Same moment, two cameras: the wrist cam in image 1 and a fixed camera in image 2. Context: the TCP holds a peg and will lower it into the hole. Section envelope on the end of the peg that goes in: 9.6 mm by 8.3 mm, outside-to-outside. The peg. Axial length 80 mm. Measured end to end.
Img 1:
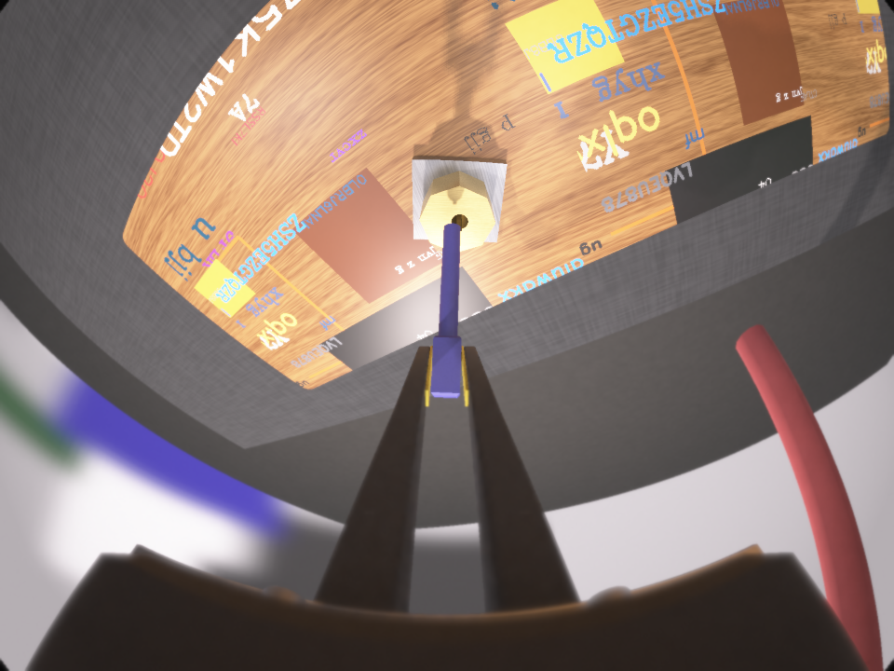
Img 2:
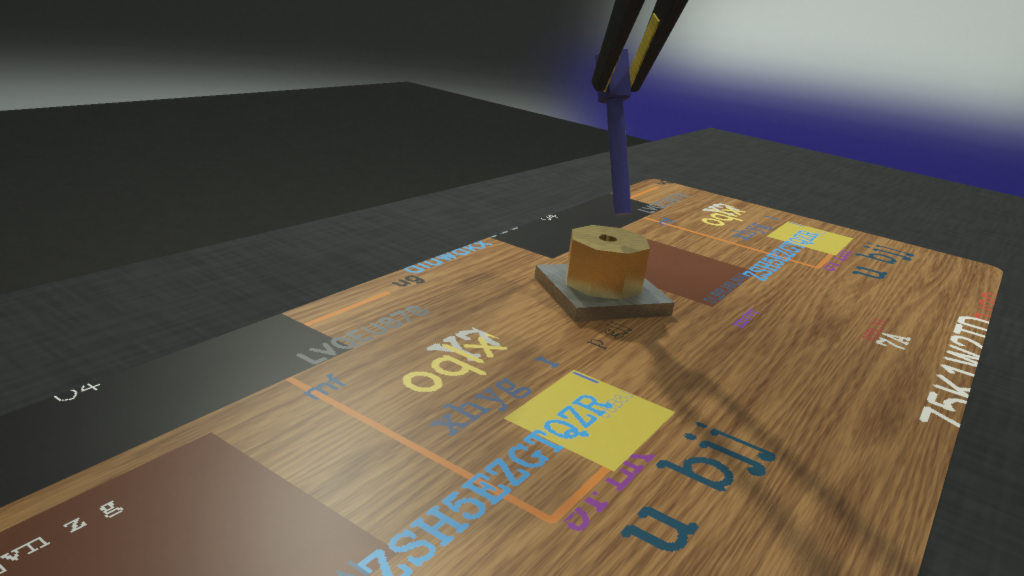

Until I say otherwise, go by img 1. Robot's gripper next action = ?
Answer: Tilt the peg's tail end 29 degrees closer to the camera, pivoting on its tip. Roll it 2 degrees clockwise, as seen from its tail end. Shift the peg 0.0038 m right and 0.0036 m farther from the camera. Then push it straight in.
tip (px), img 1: x=452, y=227
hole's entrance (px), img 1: x=459, y=221
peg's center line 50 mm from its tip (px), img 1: x=448, y=327
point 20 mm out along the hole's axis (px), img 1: x=460, y=241
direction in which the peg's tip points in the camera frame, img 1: [0.04, -0.97, 0.25]
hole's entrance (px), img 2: x=607, y=238
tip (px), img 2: x=622, y=214
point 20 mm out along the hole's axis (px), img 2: x=614, y=198
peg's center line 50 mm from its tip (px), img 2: x=615, y=111
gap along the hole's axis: 0.0135 m
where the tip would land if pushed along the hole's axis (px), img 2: x=618, y=240
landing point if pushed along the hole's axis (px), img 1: x=452, y=215
